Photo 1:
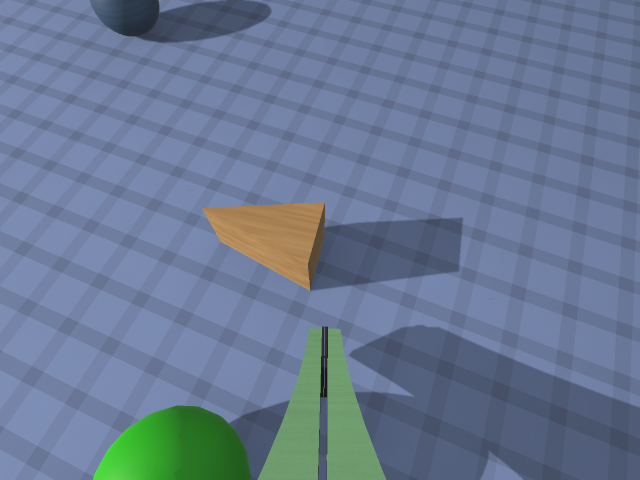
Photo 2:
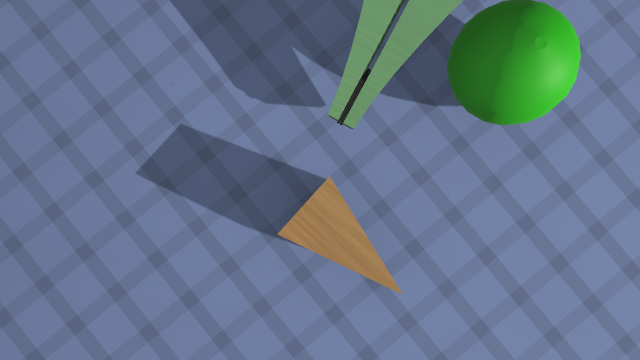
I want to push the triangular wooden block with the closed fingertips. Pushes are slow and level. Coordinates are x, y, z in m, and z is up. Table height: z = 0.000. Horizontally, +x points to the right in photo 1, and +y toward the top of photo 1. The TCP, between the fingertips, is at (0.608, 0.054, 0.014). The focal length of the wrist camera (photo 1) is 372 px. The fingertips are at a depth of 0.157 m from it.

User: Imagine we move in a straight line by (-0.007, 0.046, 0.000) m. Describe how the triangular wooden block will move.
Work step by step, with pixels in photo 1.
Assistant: The push goes from (324, 340) to (309, 242).
In photo 1, it goes mostly up.
The center of mass is at (281, 241).
The push's line passes right of the center of mass.
Pushing up, right of the center of mass, turns it counterclockwise.
Answer: It slides, and turns counterclockwise by about 30° (seen from above).
